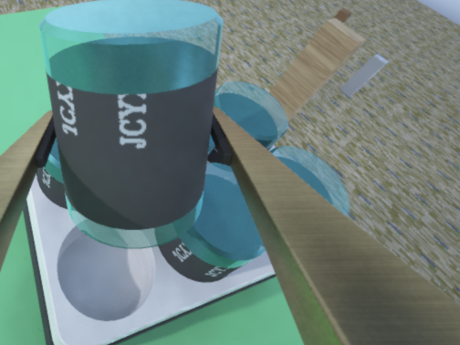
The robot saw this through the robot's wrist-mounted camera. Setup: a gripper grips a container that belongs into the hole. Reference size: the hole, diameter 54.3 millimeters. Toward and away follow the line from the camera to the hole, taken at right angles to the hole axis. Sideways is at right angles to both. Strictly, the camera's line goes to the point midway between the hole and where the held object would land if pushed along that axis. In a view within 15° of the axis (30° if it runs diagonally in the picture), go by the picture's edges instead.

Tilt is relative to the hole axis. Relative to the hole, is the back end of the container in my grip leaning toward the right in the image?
No

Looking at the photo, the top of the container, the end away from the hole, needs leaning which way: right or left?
right

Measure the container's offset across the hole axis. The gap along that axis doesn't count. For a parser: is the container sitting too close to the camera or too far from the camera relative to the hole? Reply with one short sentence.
It is too far from the camera.

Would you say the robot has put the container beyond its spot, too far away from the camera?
Yes

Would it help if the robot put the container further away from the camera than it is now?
No

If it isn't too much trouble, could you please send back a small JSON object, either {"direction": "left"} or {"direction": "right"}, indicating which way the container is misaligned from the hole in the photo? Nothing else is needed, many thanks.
{"direction": "left"}

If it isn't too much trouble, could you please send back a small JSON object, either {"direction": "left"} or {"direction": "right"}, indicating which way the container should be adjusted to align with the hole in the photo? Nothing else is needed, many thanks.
{"direction": "right"}

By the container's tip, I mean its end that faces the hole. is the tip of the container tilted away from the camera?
no

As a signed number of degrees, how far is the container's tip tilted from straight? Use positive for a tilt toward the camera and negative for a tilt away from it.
+13°

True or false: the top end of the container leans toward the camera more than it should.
False
